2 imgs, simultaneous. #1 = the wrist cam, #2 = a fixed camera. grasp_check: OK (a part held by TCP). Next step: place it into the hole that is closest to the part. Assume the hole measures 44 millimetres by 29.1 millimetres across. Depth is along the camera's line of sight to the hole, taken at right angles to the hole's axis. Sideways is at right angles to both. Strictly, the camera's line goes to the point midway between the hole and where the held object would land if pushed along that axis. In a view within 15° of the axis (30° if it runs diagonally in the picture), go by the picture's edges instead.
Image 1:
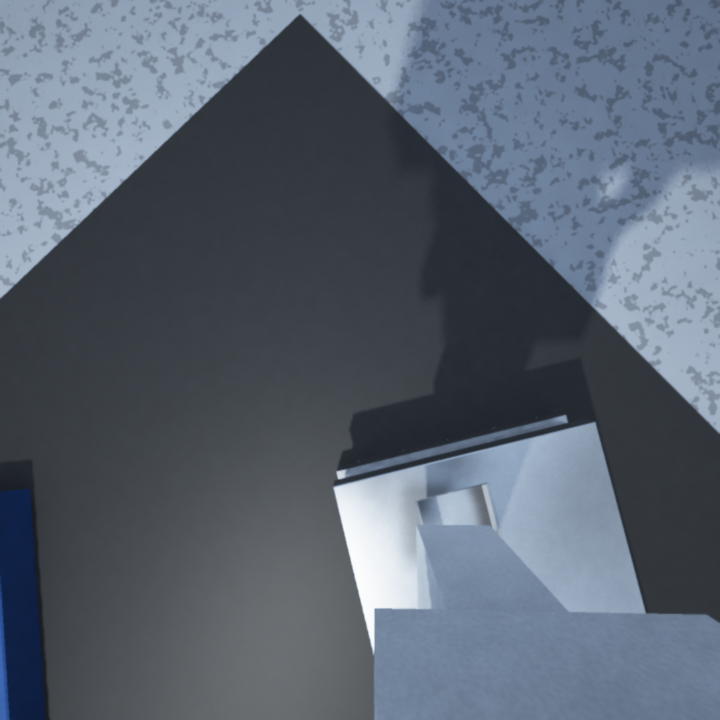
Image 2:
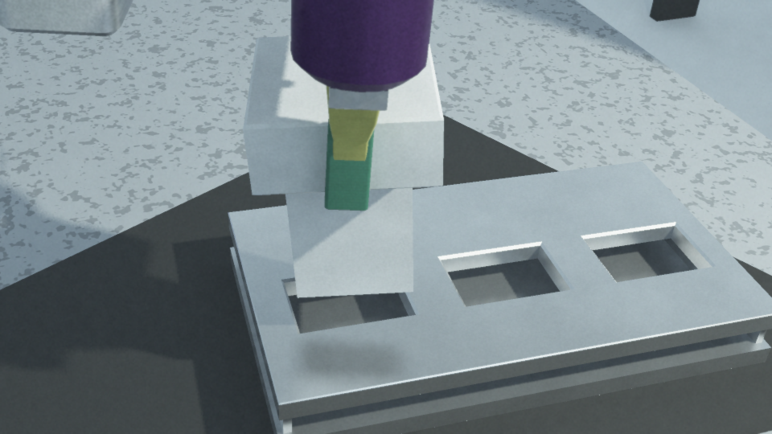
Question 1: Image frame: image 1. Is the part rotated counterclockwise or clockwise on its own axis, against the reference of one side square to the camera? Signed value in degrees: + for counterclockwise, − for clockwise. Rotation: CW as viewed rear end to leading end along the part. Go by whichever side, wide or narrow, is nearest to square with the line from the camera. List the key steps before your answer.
Across its leading end, its midline runs from x=417, y=586 to x=492, y=587
Square to the camera, that would run from x=420, y=602 to x=488, y=571
So it's rolled about 24° clockwise
=> -24
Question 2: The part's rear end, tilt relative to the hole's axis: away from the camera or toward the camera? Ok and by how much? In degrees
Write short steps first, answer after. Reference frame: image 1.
Leading end at x=454, y=587
30 mm back along its center line: x=488, y=663
If it were straight, that would be at x=491, y=674
The difference has a component of 10.5 px toward the camera
At about 4.24 px/mm, that's 10.5 / 4.24 = 2.5 mm
Its rear end leans asin(2.5 / 30) = 5° that way, so its leading end points away from the camera
=> toward, 5 degrees
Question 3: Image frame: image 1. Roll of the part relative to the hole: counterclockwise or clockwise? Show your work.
Across its leading end, its midline runs from x=417, y=586 to x=492, y=587
Matched to the hole, that would run from x=418, y=596 to x=490, y=578
So it's rolled about 14° clockwise
=> clockwise
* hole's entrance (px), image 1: x=465, y=546
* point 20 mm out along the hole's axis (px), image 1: x=485, y=580
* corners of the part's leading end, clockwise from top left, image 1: x=416, y=524, x=489, y=525, x=494, y=652, x=418, y=651
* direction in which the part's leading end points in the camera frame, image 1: [0.03, 0.10, 0.99]
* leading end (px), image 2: x=354, y=270
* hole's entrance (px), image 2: x=349, y=296
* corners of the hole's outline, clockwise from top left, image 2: x=284, y=280, x=393, y=264, x=416, y=313, x=300, y=331
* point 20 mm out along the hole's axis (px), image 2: x=350, y=255
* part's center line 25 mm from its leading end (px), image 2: x=351, y=214
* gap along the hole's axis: 21.6 mm
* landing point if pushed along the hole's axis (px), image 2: x=352, y=316
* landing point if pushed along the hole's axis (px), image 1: x=439, y=550
